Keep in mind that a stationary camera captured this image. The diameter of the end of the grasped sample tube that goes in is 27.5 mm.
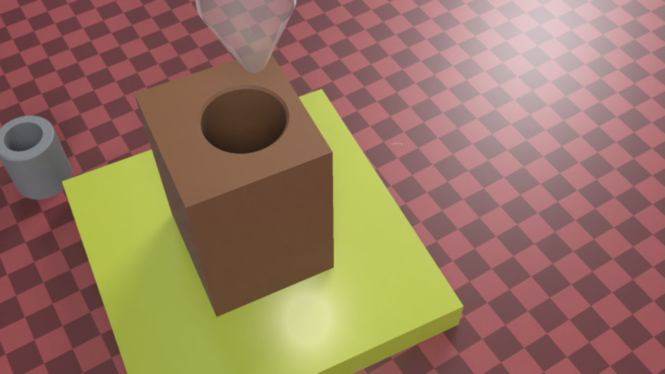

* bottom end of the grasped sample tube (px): (254, 64)
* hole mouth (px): (243, 118)
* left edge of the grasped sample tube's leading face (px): (243, 65)
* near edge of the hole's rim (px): (247, 151)
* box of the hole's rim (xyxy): [200, 87, 286, 151]
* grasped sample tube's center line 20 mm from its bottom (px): (248, 13)
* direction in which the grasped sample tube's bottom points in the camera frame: [0.01, 0.58, 0.81]
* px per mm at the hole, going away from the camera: 2.3
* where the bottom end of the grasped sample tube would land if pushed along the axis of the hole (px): (261, 120)

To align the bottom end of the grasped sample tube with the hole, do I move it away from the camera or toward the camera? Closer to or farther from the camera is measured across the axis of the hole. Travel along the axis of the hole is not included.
away

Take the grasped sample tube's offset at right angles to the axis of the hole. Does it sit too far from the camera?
No.
